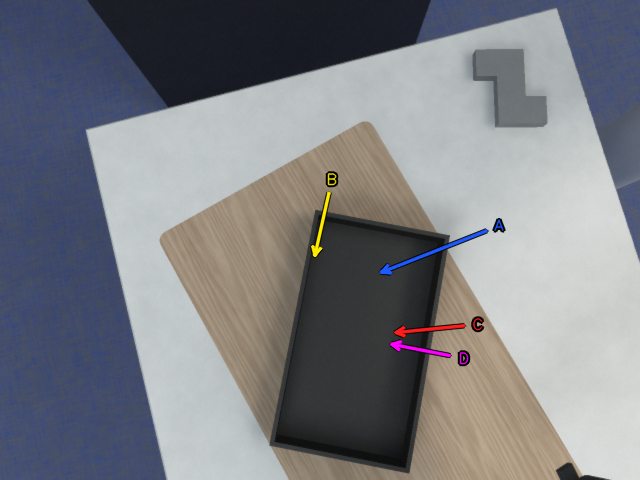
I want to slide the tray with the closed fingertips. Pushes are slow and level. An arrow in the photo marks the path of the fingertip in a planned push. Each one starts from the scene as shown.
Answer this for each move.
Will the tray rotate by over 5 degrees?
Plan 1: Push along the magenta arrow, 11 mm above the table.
No.
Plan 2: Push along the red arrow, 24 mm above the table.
No.
